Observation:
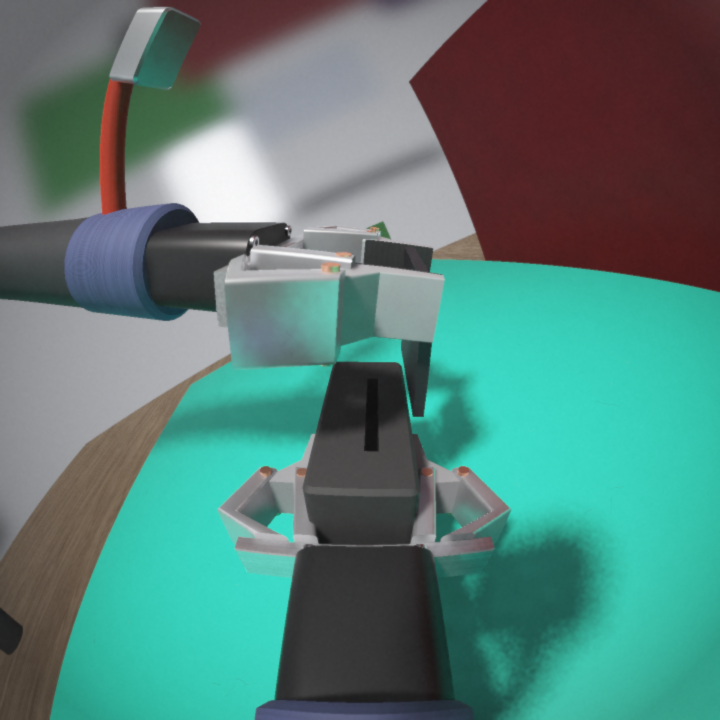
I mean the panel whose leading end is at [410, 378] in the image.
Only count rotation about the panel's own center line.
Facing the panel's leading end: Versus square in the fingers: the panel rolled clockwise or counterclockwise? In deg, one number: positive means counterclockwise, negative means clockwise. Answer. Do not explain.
-8

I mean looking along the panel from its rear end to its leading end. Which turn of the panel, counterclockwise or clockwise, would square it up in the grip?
Clockwise
